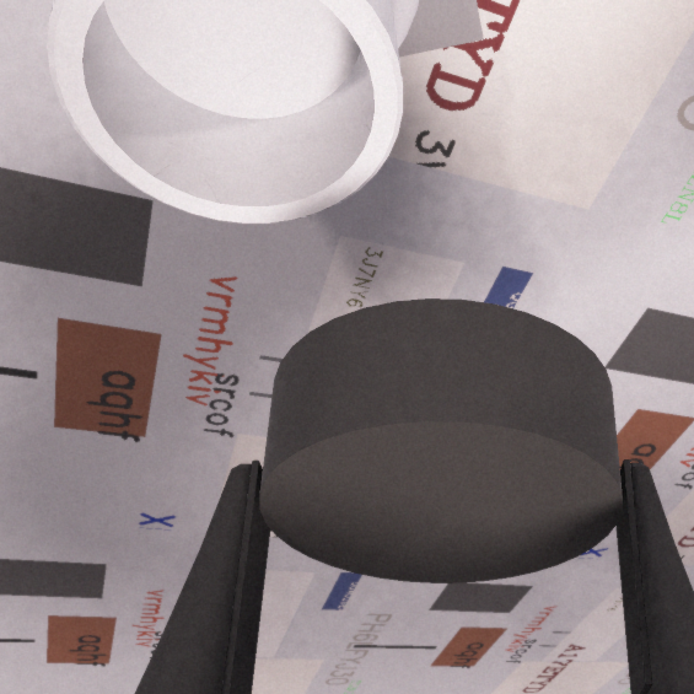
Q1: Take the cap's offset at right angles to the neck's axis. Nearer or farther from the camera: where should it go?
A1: nearer
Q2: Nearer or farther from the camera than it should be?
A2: farther
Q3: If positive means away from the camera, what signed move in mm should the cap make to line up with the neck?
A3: -27 mm
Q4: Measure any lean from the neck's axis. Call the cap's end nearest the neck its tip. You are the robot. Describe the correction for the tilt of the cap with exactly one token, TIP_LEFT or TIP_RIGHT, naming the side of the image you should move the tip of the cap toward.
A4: TIP_LEFT
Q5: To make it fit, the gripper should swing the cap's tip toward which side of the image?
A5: Left
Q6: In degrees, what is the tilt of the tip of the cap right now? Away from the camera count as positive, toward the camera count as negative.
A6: -5.0°
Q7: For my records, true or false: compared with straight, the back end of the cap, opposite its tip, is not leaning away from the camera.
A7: False
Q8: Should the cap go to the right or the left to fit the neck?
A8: It should go to the left.
